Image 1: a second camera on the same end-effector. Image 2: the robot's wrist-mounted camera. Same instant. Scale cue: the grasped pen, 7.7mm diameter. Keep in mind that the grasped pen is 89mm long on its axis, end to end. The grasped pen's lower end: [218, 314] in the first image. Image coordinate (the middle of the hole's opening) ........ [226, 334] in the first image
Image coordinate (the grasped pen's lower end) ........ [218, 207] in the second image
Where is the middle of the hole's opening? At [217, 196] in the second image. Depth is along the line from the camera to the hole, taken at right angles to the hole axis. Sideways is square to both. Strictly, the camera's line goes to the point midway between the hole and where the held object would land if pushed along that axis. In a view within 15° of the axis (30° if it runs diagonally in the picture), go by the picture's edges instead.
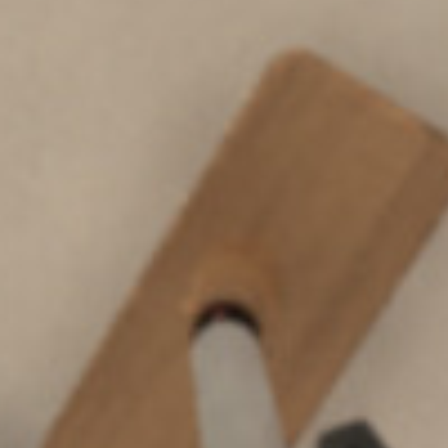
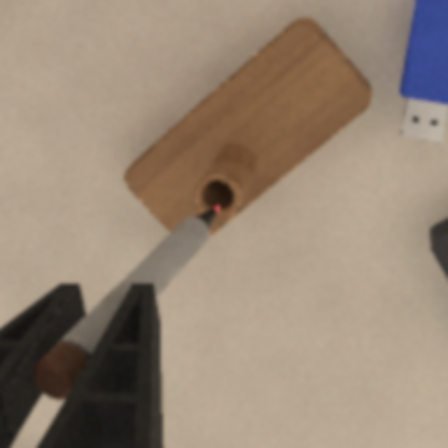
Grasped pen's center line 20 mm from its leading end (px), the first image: [226, 360]
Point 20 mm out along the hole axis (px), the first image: [213, 387]
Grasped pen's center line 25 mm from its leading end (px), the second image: [183, 243]
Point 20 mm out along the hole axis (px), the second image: [200, 225]
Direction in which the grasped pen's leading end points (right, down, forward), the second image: [0.17, -0.19, 0.97]
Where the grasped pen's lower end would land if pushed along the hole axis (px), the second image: [218, 206]
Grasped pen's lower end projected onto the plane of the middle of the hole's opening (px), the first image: [218, 313]
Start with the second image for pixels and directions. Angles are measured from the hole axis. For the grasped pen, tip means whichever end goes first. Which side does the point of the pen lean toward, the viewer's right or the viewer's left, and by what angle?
The viewer's right, 7°
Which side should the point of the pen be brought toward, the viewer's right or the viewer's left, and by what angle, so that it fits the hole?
The viewer's left, 7°
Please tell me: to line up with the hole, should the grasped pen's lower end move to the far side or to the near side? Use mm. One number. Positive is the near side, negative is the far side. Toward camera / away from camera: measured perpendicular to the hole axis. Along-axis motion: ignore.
+2
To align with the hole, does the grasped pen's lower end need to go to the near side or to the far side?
Near side
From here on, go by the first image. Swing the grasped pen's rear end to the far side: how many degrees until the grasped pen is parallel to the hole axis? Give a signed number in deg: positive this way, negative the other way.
+3
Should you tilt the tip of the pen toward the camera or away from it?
toward
